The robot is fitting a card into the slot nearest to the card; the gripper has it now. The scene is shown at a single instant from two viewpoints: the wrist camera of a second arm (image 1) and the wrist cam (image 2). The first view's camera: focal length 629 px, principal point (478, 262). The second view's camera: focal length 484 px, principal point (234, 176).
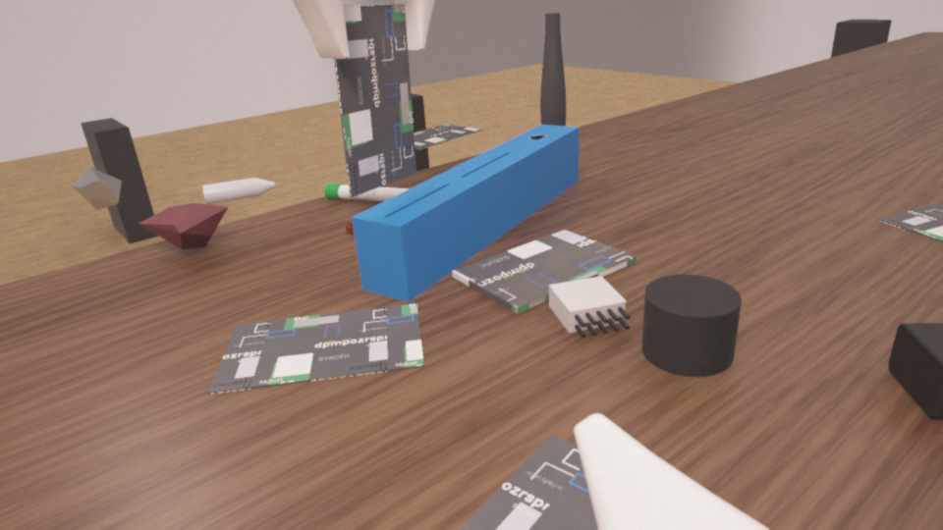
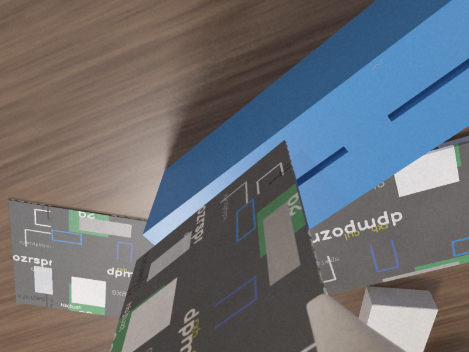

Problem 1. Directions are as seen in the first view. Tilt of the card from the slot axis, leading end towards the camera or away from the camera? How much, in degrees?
Towards, 2.8 degrees

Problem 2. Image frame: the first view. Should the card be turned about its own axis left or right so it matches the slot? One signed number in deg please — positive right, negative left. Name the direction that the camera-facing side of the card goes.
-1.3

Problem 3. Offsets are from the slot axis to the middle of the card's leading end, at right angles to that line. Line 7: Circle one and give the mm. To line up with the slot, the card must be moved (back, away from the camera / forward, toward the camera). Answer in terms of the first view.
Forward, toward the camera, 2.9 mm

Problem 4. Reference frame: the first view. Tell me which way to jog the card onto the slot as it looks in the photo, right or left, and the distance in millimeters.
Right, 16.5 millimeters

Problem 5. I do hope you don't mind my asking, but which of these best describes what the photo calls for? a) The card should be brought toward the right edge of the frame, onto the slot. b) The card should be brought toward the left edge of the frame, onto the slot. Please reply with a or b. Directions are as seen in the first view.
a

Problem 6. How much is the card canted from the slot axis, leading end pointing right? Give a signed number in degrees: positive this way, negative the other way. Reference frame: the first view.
-1.8
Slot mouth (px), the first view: (419, 199)
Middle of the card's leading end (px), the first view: (385, 184)
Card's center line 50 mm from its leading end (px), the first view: (376, 84)
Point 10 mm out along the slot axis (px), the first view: (417, 181)
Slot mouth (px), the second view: (265, 205)
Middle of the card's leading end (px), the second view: (207, 204)
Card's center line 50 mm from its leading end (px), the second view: (193, 349)
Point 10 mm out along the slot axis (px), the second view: (266, 225)
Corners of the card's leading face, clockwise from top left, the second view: (140, 257), (280, 142), (282, 145), (142, 259)
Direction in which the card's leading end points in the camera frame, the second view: [0.00, -0.45, 0.89]
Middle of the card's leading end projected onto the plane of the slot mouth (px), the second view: (209, 187)
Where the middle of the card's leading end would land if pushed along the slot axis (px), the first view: (387, 200)

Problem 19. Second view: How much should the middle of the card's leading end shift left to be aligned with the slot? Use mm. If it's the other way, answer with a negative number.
-16.1

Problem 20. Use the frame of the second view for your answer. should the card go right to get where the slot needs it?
yes
